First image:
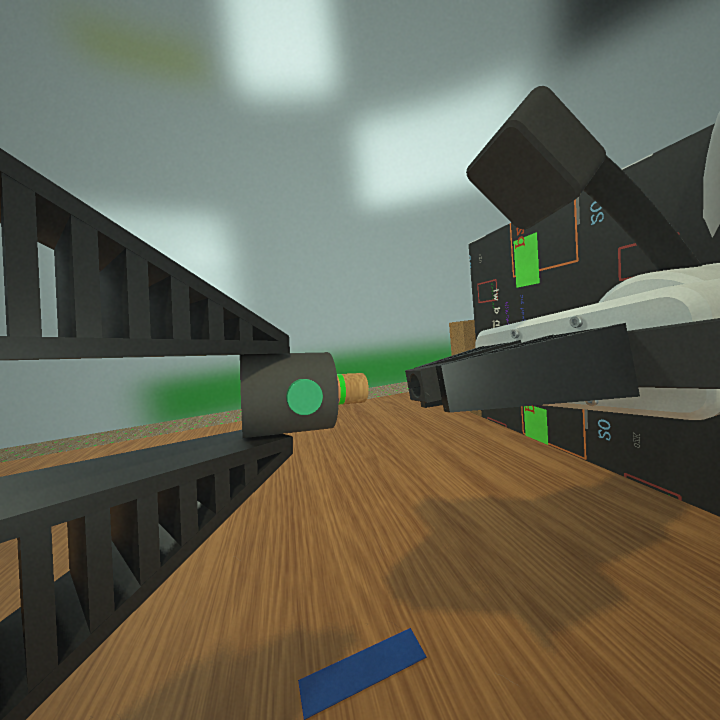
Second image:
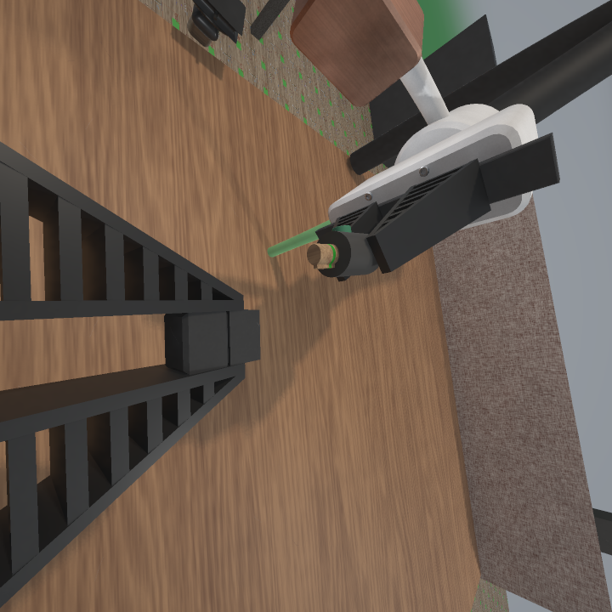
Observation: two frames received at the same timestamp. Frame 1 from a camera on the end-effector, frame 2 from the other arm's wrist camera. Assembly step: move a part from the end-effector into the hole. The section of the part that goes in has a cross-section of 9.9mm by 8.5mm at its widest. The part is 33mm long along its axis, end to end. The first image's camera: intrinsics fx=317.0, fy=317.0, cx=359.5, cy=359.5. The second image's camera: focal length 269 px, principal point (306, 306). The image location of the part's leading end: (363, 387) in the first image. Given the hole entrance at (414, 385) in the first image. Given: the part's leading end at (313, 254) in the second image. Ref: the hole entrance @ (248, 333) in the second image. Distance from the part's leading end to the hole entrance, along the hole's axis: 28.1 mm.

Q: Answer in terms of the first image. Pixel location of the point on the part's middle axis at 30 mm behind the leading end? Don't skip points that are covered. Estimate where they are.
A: (253, 395)
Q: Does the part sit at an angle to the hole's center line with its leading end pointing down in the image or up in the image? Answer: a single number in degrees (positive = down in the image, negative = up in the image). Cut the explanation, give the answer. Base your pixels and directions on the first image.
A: +7
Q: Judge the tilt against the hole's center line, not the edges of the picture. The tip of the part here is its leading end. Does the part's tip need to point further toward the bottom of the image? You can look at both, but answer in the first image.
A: No
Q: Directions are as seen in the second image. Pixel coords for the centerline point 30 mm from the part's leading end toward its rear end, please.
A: (360, 254)
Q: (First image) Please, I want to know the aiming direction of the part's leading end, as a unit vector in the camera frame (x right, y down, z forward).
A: [0.94, -0.03, 0.34]
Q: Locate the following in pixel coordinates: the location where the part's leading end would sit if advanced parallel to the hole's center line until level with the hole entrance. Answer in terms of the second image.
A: (257, 243)
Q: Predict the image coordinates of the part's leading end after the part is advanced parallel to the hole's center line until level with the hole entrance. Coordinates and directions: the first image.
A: (449, 370)
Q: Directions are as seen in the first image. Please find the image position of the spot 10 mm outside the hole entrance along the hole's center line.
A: (391, 390)
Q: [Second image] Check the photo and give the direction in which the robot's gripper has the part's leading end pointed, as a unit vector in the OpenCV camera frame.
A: [-0.74, 0.12, -0.66]
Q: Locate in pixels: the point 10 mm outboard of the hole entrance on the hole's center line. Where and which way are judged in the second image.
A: (271, 330)
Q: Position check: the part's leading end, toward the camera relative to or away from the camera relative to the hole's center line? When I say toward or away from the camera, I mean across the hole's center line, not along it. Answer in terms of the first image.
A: toward
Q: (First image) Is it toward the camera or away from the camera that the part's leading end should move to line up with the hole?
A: away
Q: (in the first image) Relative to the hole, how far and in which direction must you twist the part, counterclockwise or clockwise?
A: Twist it 4° counterclockwise.
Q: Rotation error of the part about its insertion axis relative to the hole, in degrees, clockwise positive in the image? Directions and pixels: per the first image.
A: +4
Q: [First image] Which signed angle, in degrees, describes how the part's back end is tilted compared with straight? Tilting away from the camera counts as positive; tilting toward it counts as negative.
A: -7°
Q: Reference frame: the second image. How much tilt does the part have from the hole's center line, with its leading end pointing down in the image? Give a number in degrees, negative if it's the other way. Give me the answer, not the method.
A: +6
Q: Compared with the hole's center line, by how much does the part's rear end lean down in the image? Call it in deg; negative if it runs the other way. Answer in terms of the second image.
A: -6
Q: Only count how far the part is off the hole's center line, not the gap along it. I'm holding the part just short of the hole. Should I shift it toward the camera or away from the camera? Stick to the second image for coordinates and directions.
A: I should shift it away from the camera.
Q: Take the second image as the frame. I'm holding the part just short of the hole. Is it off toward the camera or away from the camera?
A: It's off toward the camera.
